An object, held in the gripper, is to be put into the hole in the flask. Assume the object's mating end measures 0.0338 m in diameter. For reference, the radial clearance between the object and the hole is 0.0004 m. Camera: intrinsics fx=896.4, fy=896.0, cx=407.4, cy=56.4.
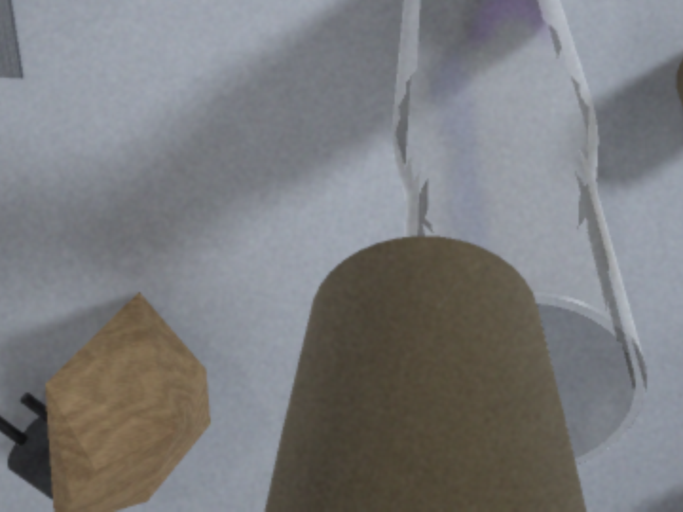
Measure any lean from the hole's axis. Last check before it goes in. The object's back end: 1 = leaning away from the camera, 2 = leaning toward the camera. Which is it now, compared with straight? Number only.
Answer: 1
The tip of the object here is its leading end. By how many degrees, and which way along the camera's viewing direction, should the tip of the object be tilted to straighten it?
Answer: 3° away from the camera
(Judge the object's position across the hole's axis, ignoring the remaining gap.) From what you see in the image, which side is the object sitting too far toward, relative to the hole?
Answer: The left
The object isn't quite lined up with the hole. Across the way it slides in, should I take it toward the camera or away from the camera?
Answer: away
